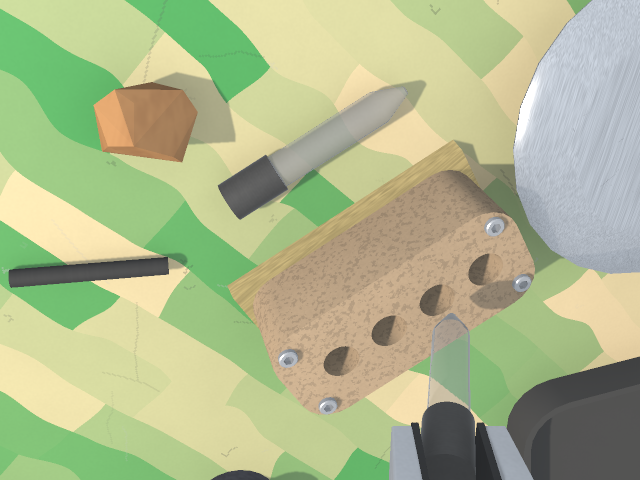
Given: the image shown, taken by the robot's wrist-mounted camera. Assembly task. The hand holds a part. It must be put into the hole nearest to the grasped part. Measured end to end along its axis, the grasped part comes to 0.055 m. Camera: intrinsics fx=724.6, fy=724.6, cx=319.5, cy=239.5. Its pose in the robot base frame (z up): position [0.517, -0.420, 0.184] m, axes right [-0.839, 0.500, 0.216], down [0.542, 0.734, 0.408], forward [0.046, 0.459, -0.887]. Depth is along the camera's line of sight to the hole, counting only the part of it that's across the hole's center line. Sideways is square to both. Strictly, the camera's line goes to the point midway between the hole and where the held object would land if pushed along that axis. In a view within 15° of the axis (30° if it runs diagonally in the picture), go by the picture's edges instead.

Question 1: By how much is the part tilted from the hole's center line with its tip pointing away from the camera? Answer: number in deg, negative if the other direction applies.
17.6
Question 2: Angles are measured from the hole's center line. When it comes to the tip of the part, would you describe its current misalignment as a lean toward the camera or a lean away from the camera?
Away
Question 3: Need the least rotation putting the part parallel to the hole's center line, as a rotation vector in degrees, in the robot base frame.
[-15, -21, 2]
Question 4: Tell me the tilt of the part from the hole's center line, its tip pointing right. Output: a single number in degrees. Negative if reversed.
19.7
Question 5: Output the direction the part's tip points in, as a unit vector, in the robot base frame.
[-0.35, 0.15, -0.92]
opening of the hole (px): (437, 300)
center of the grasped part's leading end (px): (451, 316)
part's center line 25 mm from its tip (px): (449, 377)
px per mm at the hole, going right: 3.8
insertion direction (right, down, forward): [-0.27, -0.49, 0.83]
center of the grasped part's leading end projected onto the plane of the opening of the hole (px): (438, 299)
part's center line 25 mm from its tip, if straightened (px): (498, 380)
